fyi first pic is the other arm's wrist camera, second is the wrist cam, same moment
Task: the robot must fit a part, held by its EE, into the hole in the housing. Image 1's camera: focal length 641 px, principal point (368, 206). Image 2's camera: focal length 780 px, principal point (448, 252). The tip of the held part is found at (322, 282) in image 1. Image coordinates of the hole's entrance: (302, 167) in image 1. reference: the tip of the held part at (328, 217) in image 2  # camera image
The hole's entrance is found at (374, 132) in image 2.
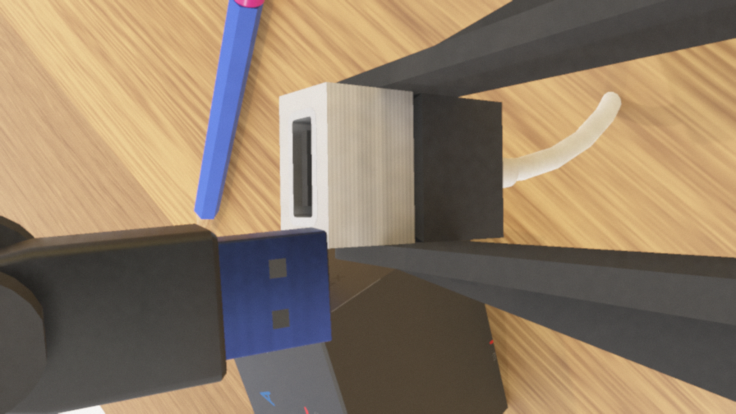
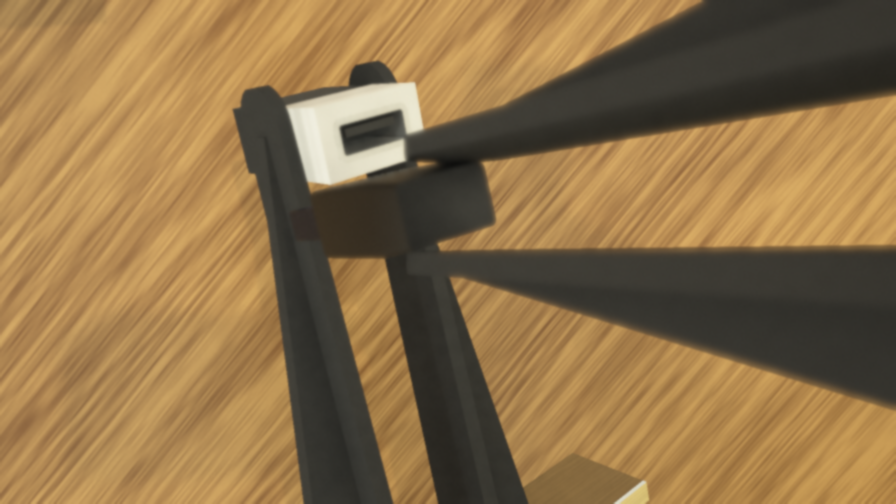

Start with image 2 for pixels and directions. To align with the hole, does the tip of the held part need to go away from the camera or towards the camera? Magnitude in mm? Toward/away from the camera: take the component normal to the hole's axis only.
8.8 mm away
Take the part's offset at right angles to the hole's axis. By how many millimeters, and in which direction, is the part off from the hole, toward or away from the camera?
8.8 mm toward the camera
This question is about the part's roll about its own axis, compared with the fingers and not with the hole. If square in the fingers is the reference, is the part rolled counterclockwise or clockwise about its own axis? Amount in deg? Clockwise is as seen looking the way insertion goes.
14° counterclockwise
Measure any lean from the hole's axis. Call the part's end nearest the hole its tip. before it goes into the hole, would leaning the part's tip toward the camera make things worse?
no
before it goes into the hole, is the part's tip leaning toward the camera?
no
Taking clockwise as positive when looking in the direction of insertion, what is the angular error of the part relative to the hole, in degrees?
3°
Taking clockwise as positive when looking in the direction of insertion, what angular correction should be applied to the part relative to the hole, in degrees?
-3°
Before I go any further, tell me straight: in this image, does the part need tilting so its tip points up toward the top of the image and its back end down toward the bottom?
Yes
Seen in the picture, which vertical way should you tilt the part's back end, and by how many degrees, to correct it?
Down, 8°
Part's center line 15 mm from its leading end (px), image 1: (182, 302)
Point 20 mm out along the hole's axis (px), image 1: (138, 164)
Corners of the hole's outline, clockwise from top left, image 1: (292, 120), (311, 115), (313, 217), (293, 217)
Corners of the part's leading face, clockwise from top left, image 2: (288, 212), (359, 193), (366, 221), (295, 241)
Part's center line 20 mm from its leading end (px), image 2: (391, 210)
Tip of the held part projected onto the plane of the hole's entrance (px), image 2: (317, 214)
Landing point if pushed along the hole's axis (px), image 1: (347, 280)
